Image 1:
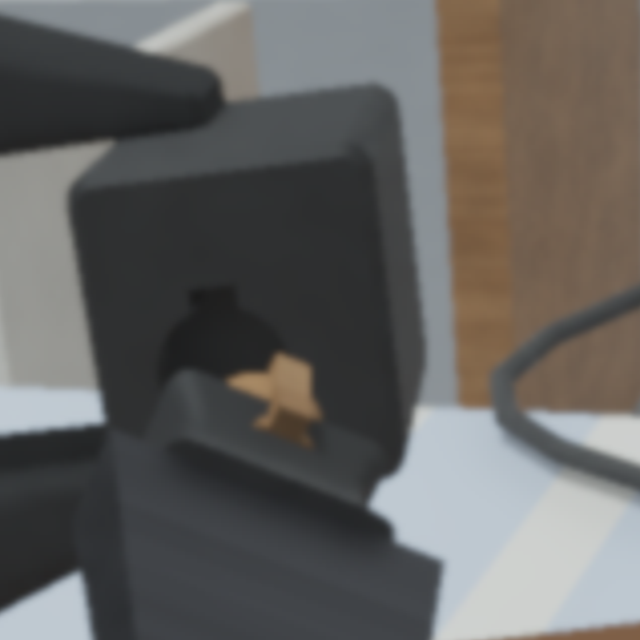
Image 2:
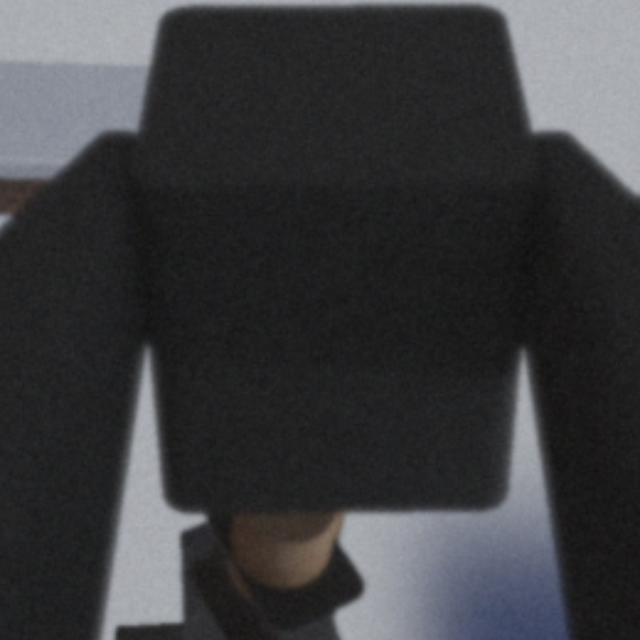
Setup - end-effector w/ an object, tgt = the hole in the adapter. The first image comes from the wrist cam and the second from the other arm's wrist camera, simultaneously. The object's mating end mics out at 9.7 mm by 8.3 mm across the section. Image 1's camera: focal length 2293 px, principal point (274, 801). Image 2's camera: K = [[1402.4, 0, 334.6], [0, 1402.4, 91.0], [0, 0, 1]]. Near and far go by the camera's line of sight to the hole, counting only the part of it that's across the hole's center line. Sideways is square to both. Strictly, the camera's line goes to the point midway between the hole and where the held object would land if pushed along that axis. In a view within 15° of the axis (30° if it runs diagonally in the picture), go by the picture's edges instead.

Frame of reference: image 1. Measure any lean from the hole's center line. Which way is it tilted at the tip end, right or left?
left
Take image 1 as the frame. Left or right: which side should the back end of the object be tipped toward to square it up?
Left
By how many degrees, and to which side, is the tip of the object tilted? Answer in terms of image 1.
9° to the left
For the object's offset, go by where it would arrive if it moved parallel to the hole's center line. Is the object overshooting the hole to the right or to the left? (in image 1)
right
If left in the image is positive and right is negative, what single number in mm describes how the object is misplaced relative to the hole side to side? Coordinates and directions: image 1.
-3.8 mm
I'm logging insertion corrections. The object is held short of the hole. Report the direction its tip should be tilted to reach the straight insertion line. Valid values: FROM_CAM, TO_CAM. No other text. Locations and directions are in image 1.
FROM_CAM
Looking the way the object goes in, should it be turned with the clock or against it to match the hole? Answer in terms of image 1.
Against it
